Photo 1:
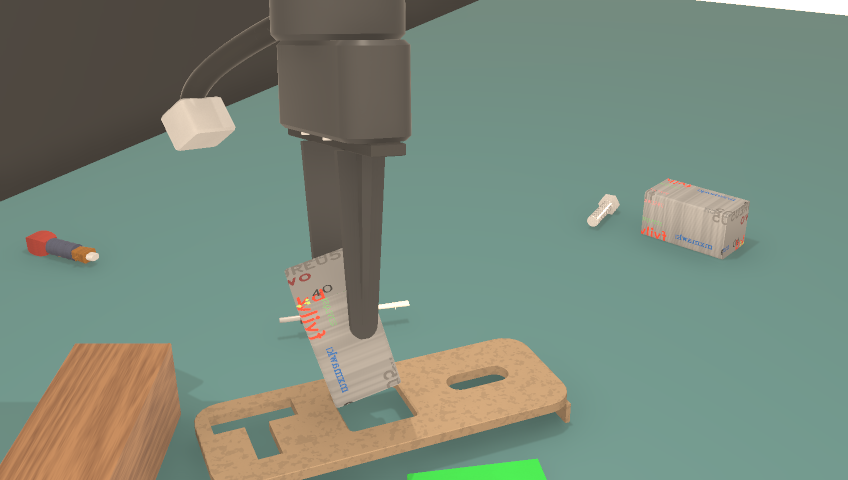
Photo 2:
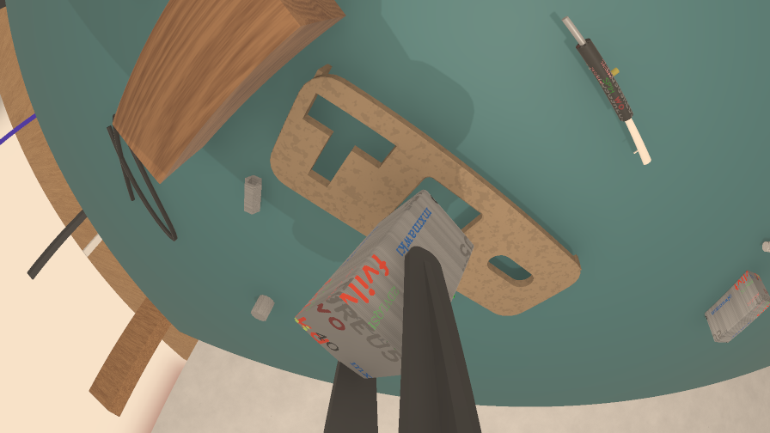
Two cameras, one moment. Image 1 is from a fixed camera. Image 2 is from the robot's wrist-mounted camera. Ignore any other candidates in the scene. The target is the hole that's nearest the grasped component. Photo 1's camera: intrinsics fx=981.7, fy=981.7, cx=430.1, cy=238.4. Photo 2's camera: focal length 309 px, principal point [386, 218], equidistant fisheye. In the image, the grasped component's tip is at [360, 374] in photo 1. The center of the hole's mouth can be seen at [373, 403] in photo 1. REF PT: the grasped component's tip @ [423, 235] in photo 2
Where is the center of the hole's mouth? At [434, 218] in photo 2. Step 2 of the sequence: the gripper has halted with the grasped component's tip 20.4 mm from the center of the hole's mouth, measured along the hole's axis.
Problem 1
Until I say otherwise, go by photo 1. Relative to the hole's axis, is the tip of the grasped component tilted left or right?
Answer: right
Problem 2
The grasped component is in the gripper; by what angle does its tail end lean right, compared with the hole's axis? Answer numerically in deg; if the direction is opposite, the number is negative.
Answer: -13
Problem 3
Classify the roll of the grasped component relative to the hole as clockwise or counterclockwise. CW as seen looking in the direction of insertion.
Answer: clockwise
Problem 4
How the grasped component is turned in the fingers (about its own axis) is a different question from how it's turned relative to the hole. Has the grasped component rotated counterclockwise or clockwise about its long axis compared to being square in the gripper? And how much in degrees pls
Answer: clockwise, 14 degrees
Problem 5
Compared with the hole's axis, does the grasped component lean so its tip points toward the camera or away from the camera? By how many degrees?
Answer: away, 8 degrees
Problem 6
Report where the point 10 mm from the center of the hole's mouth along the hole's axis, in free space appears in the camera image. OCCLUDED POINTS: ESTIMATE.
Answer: [372, 389]
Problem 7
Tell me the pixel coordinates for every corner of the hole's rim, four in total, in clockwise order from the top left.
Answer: [328, 392], [393, 377], [418, 414], [351, 431]
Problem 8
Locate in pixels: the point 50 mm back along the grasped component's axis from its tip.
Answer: [337, 309]
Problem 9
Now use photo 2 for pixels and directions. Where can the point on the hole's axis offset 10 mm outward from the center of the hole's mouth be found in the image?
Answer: [432, 230]
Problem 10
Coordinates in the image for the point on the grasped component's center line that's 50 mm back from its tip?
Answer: [379, 302]
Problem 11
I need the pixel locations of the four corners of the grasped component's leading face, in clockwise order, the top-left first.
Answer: [376, 224], [424, 187], [475, 247], [423, 274]
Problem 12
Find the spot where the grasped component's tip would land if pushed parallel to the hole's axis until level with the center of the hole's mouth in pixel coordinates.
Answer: [428, 211]
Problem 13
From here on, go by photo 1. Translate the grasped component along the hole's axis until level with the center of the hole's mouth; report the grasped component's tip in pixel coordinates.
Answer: [362, 403]
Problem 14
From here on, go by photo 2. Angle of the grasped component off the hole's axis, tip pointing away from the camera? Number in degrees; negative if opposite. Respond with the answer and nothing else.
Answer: 5
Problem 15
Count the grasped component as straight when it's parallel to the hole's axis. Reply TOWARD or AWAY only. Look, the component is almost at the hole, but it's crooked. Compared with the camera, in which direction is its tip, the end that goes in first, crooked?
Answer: AWAY
